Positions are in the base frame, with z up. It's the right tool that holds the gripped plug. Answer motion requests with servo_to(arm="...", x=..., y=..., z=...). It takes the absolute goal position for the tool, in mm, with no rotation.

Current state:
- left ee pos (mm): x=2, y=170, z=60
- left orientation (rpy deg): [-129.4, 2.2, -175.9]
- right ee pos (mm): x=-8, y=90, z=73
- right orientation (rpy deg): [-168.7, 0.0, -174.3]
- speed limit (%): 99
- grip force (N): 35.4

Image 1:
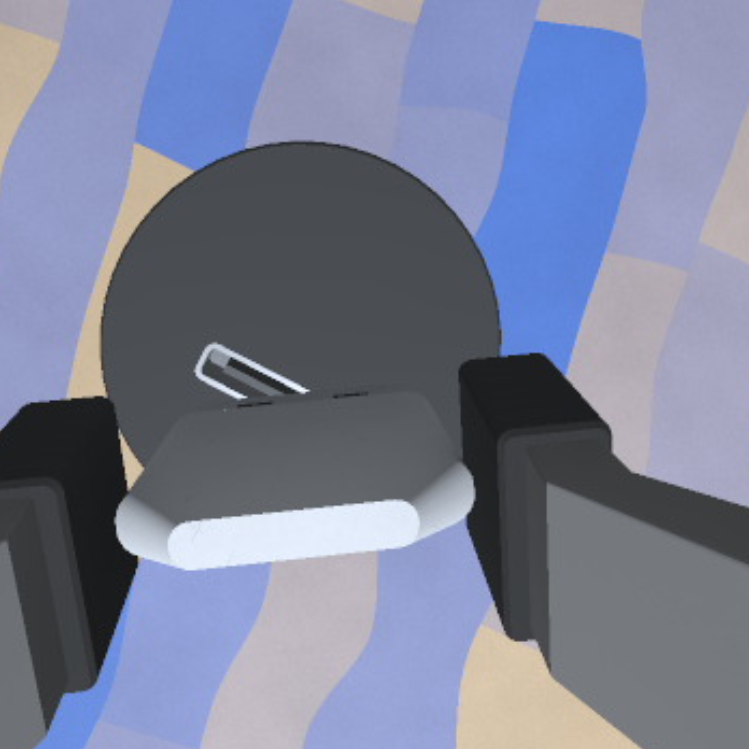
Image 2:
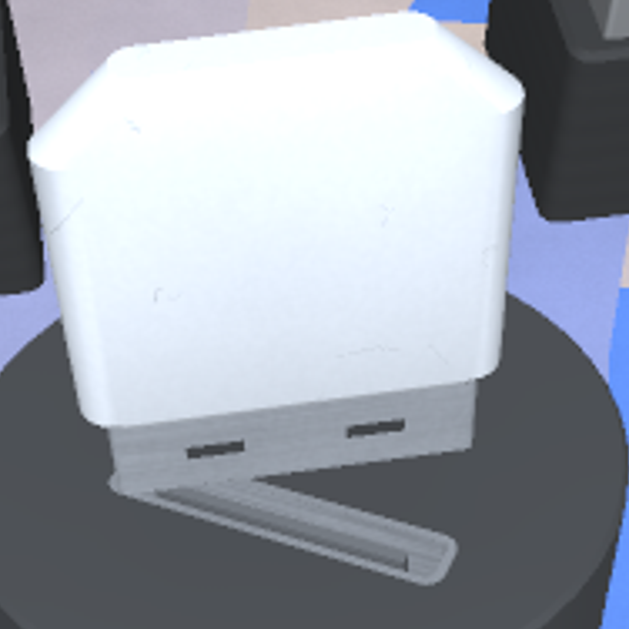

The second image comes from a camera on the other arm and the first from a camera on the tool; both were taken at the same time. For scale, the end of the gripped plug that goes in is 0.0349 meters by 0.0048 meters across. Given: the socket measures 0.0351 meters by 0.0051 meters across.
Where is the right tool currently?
x=-8, y=90, z=73
